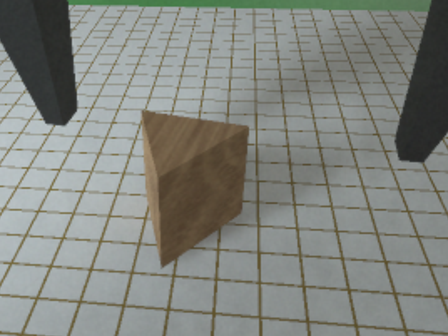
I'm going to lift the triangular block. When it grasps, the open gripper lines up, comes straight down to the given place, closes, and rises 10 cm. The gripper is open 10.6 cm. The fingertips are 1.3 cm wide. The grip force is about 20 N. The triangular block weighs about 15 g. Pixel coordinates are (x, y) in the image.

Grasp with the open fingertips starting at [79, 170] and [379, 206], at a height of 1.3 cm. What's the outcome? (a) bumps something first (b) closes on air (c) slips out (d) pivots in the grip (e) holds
e
